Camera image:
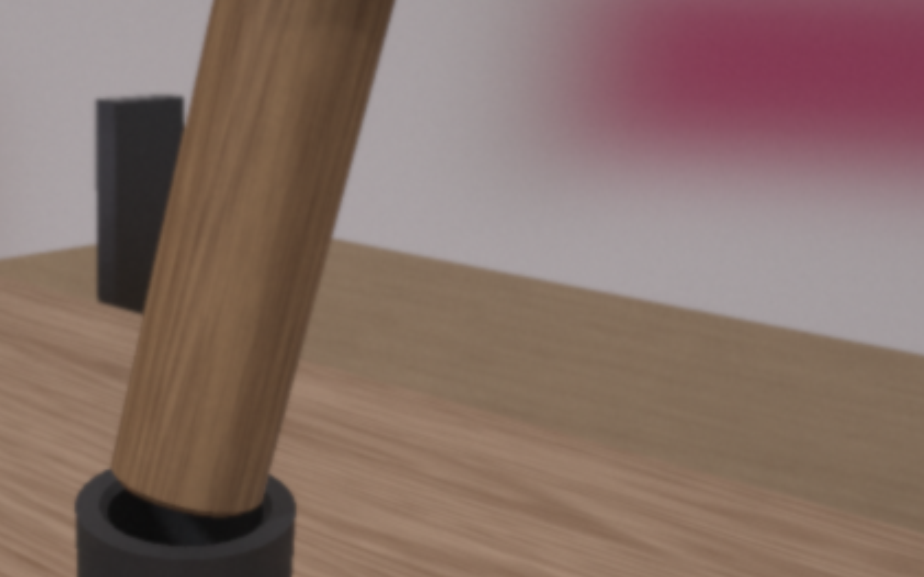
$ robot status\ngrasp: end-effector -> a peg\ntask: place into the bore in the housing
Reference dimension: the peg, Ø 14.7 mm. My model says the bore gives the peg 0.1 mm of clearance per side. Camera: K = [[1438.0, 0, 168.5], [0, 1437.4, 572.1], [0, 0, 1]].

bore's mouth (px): [185, 503]
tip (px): [185, 487]
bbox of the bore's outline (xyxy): [107, 468, 263, 542]
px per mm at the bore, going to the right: 10.5
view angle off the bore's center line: 62 deg
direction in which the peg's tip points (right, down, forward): [-0.22, 0.89, 0.39]
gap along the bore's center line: 1.8 mm
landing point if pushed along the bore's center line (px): [184, 503]
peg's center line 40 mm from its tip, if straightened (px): [190, 43]

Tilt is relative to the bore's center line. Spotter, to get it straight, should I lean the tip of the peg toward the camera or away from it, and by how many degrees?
Away from the camera, 8°

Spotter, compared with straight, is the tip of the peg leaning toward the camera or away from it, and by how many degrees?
Toward the camera, 8°

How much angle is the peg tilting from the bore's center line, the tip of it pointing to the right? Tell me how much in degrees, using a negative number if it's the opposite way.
-12

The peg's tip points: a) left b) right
a
